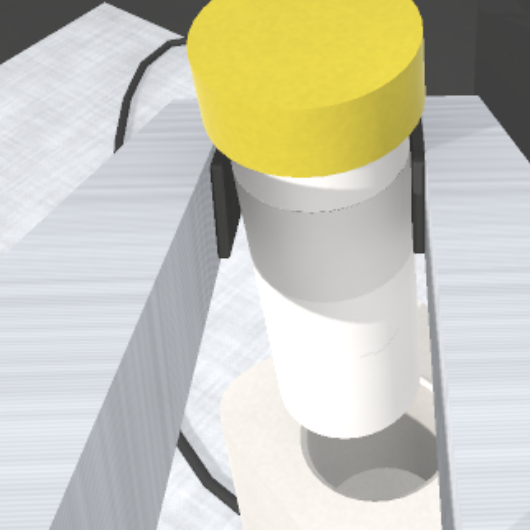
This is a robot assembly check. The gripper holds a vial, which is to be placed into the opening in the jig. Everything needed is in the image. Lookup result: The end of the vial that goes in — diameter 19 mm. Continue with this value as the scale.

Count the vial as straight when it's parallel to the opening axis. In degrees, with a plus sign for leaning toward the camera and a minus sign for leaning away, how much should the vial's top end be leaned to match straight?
-3°

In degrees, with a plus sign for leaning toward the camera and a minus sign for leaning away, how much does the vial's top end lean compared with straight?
+3°

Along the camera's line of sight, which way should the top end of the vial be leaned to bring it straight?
Away from the camera

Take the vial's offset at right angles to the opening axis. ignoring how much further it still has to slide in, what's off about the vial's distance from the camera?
it's too far

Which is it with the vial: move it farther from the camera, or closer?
Move it closer to the camera, 0.9 mm.

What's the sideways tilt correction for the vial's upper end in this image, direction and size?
Right, 2°

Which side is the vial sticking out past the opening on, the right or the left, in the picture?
left
